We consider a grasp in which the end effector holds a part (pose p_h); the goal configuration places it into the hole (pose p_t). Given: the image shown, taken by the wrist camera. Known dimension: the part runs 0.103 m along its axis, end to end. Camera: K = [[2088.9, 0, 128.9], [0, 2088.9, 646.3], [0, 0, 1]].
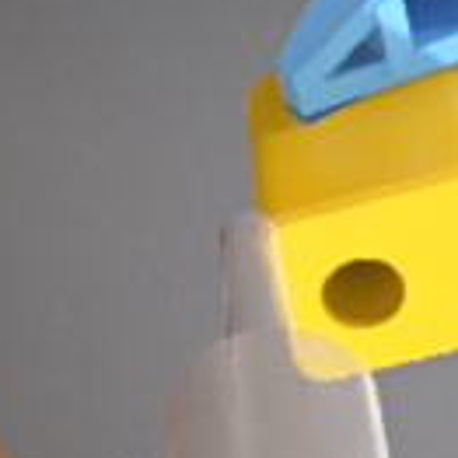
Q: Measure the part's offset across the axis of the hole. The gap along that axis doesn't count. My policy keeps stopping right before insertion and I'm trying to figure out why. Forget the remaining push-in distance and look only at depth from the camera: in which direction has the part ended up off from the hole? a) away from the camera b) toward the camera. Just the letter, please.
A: b
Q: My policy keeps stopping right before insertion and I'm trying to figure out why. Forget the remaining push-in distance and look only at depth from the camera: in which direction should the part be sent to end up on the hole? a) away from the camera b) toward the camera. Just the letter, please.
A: a
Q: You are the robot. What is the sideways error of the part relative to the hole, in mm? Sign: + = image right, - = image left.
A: -9.4 mm
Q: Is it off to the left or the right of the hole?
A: left
